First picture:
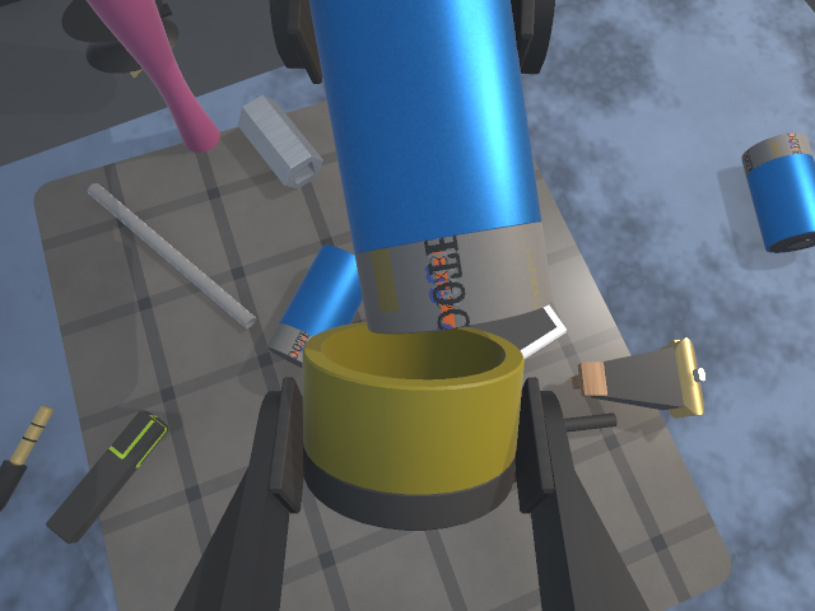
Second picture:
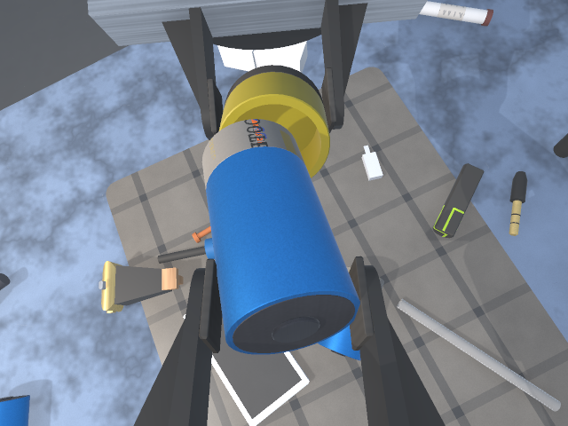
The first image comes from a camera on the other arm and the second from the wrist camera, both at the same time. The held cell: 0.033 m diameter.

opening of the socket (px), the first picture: [413, 346]
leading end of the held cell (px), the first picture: [458, 314]
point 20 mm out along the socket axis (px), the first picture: [417, 237]
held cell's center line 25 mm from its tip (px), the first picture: [436, 174]
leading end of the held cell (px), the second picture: [251, 159]
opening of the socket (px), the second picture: [274, 147]
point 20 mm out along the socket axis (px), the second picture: [274, 183]
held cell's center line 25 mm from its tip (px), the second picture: [265, 213]
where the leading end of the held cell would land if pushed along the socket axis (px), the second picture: [251, 148]
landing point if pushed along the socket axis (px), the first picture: [456, 348]
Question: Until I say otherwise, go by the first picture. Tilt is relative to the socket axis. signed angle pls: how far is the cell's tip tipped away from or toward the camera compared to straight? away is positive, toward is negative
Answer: -6°
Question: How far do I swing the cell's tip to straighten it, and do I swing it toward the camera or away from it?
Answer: 6°, away from the camera
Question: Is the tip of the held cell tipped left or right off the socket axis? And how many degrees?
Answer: 12° right
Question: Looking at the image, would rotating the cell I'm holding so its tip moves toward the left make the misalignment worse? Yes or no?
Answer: No
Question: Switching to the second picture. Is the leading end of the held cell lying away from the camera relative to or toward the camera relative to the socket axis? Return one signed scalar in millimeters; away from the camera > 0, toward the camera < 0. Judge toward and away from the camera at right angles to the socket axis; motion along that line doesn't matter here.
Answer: 1
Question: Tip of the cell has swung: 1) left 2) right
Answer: 1
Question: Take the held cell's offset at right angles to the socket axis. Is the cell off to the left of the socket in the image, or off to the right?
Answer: It's off to the left.
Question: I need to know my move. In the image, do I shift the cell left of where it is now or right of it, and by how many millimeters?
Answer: Right of it, 8 mm
